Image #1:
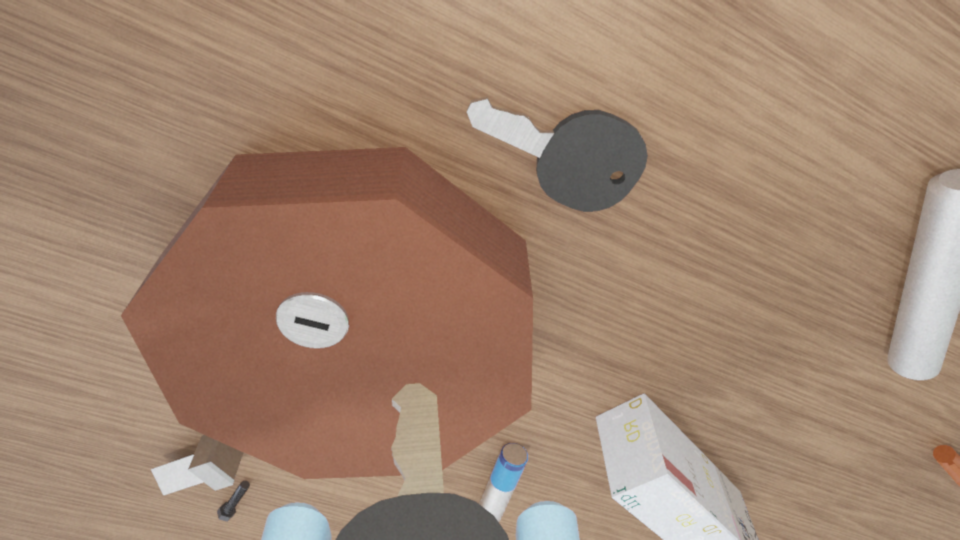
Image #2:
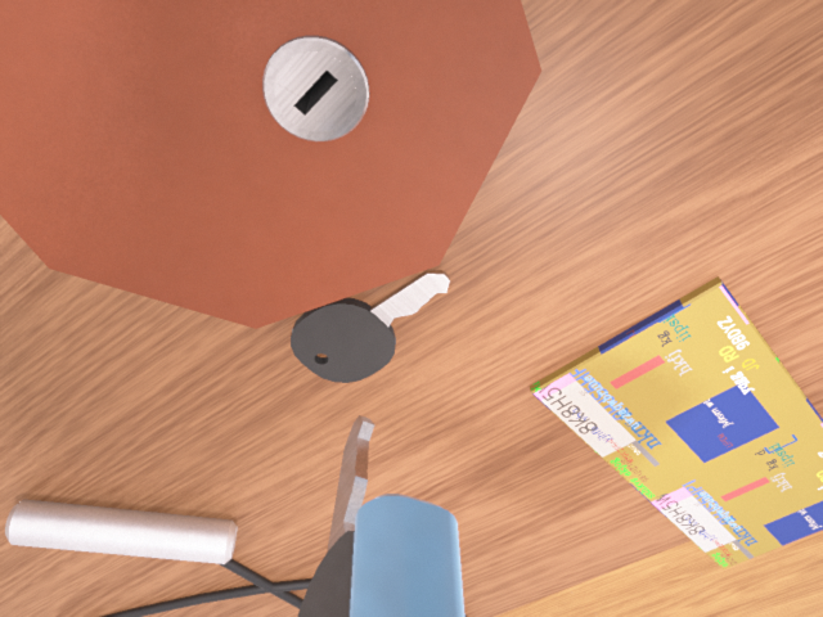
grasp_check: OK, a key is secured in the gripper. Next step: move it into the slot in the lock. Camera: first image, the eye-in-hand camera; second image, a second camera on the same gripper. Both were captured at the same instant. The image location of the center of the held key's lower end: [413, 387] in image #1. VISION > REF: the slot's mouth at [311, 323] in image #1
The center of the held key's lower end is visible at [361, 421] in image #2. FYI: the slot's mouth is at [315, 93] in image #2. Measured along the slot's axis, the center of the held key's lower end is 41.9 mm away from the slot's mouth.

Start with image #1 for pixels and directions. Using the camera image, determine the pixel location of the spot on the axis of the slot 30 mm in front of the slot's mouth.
[284, 417]
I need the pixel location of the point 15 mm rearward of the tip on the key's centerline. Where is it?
[416, 460]
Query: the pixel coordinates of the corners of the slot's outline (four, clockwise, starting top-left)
[295, 315], [330, 324], [328, 331], [293, 323]
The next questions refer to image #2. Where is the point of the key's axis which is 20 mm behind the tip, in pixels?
[344, 536]
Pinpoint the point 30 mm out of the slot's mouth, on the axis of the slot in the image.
[295, 173]
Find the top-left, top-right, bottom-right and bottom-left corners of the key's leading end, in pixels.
[359, 414], [370, 418], [364, 427], [353, 423]
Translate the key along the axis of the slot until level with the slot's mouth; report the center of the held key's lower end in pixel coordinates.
[370, 270]
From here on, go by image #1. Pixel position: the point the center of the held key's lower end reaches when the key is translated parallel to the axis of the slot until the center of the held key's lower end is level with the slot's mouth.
[425, 250]
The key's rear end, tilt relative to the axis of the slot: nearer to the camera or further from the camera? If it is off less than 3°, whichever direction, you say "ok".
ok
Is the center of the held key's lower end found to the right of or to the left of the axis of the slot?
Right
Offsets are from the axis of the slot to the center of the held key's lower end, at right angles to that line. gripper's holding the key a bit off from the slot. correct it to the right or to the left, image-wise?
to the left
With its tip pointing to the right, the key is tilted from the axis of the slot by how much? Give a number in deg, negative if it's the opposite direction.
-6
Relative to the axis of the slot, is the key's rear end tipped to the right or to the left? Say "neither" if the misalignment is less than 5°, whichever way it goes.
Right
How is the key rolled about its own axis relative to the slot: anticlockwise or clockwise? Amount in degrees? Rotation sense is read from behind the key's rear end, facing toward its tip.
19° anticlockwise
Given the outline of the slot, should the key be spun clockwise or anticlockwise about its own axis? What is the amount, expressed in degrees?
19° clockwise
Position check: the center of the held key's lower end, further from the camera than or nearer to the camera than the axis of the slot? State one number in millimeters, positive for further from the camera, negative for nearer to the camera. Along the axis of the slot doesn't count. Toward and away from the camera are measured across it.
-30.2
